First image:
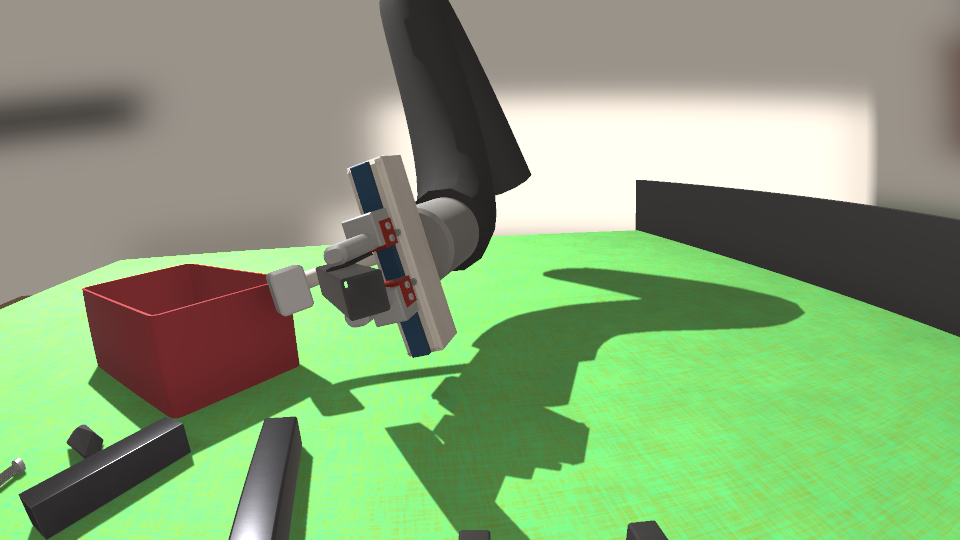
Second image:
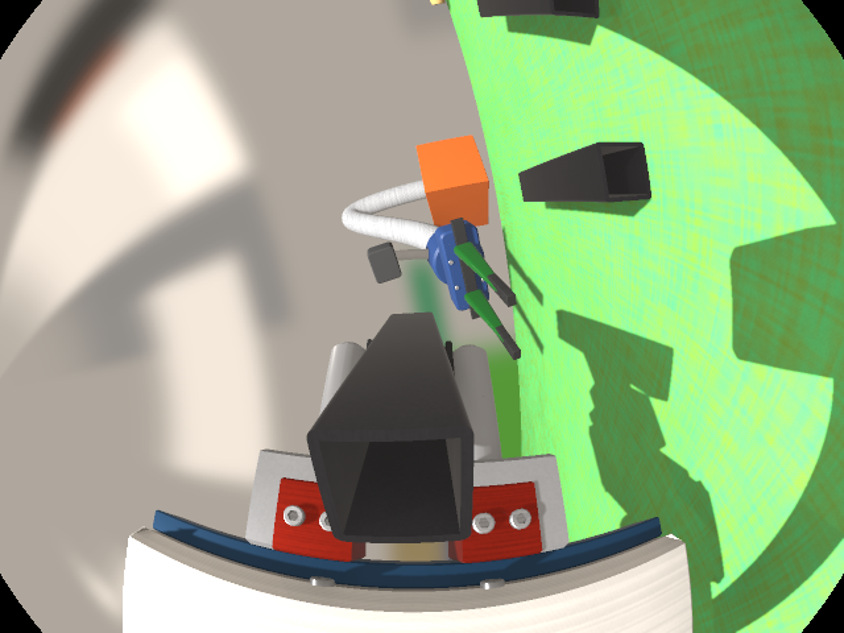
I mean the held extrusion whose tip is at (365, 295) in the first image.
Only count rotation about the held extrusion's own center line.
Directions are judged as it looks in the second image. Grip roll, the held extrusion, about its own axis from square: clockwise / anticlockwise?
anticlockwise

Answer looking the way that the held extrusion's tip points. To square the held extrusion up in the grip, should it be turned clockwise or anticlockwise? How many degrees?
4.8° clockwise

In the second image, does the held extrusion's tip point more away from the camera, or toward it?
away
